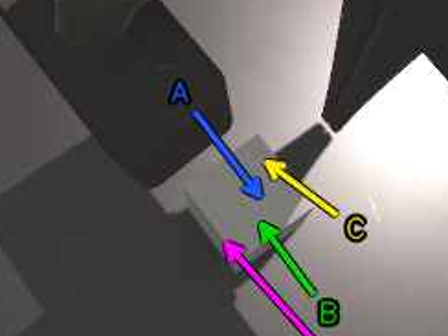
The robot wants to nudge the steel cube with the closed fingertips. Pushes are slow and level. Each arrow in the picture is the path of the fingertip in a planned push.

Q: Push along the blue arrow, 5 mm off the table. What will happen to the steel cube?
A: It slides, and turns clockwise by about 30° (seen from above).
